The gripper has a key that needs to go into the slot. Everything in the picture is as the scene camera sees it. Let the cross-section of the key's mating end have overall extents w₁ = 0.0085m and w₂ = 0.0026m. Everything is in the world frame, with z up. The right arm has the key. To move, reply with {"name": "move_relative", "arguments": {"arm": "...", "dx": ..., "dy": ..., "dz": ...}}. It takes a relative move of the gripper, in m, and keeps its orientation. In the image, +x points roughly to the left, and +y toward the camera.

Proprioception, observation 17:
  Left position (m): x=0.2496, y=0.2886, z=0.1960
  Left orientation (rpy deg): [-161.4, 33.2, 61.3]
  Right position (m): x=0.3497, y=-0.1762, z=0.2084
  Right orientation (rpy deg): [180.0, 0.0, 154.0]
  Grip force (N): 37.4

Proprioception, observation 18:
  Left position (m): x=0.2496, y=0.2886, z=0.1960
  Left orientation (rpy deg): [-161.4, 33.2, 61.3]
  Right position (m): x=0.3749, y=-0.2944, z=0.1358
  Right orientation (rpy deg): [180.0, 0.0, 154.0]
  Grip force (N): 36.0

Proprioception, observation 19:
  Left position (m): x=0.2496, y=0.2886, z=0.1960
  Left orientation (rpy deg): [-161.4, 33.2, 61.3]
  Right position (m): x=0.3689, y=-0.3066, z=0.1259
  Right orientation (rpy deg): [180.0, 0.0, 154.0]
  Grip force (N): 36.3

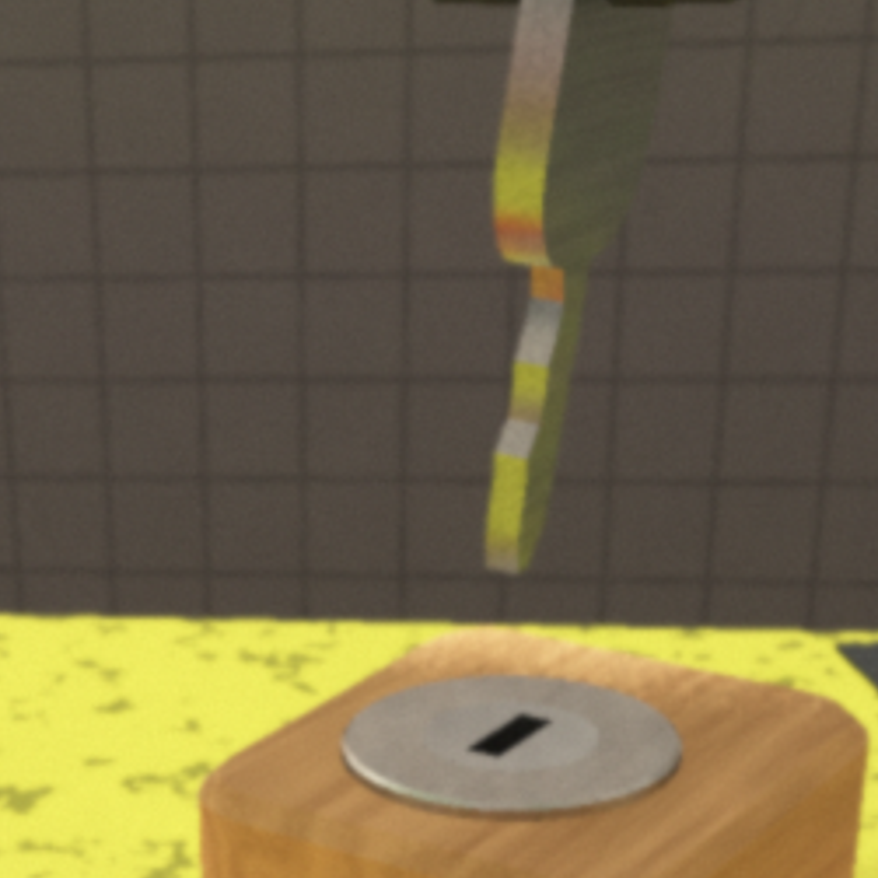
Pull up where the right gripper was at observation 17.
x=0.3497, y=-0.1762, z=0.2084
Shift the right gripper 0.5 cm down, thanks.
{"name": "move_relative", "arguments": {"arm": "right", "dx": 0.0000, "dy": 0.0000, "dz": -0.0050}}
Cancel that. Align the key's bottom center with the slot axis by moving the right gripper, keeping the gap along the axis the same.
{"name": "move_relative", "arguments": {"arm": "right", "dx": -0.0007, "dy": 0.0002, "dz": 0.0000}}
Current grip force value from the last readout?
36.3 N
